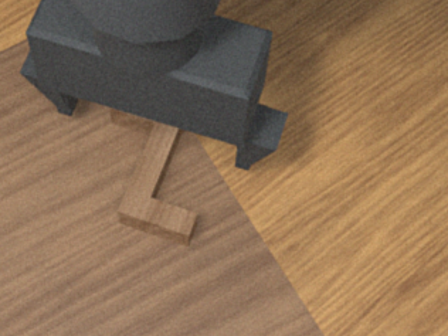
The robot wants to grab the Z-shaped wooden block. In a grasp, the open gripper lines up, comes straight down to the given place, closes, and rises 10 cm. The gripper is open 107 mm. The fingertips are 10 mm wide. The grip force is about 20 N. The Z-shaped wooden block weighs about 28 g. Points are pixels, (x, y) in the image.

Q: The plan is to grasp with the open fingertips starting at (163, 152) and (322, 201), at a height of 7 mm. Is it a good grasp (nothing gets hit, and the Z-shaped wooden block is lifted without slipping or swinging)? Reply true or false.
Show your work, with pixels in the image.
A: Way in: a finger hits the Z-shaped wooden block at (163, 134).
Answer: false
